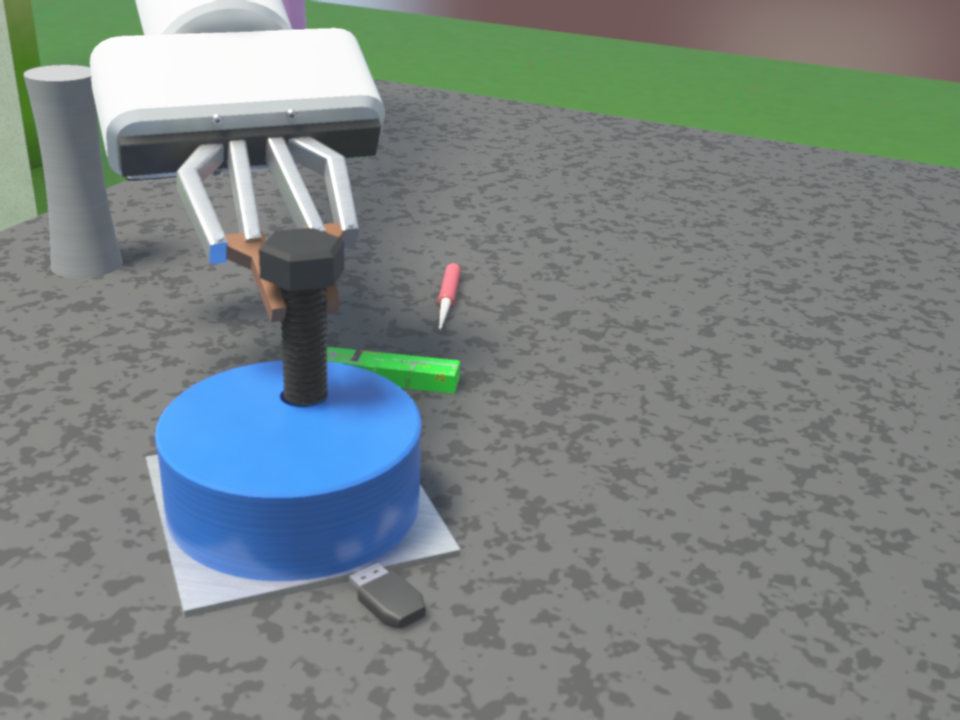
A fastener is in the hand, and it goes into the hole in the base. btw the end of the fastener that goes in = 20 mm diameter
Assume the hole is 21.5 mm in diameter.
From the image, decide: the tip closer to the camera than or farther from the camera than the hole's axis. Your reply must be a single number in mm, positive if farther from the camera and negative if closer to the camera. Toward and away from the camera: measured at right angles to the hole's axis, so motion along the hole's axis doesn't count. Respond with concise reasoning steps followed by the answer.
Tip at (305, 395), hole at (303, 395)
Gap along the axis ≈ 1.9 mm
Pushed straight in, it lands at (306, 399)
Its miss has a component of 3.9 px closer to the camera
Scale that way ≈ 1.12 px/mm
Offset = 3.9 / 1.12 = 3.5 mm
Answer: -3.5

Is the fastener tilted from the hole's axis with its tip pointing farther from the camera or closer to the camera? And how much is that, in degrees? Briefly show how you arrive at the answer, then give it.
If it were straight, the fastener would be seen about 60° from end-on
It's seen about 60° from end-on
Its tail end leans 60 - 60 = 0°
Answer: 0 deg
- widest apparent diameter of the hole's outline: 49 px
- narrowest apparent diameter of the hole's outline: 24 px
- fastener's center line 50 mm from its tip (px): (303, 292)
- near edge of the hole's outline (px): (304, 407)
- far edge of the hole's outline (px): (303, 383)
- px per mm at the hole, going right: 2.3
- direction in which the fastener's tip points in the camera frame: [-0.05, 0.88, 0.47]
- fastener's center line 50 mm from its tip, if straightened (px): (301, 292)
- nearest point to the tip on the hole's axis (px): (303, 391)
